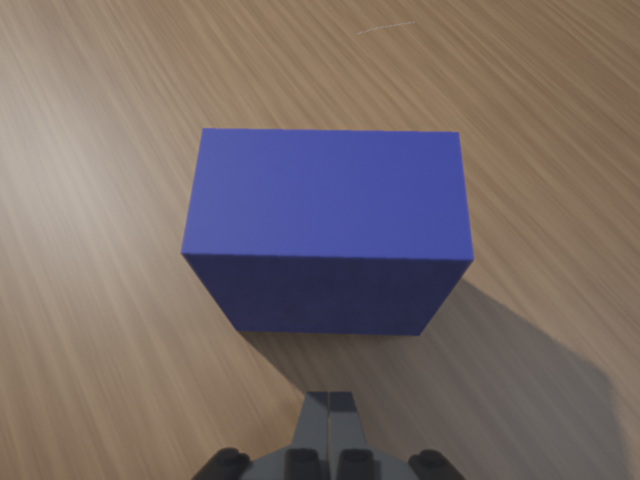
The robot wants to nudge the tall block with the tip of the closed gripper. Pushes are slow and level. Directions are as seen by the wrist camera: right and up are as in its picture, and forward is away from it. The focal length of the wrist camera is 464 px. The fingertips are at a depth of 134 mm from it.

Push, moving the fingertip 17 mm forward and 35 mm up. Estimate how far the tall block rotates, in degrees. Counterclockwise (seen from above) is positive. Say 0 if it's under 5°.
0
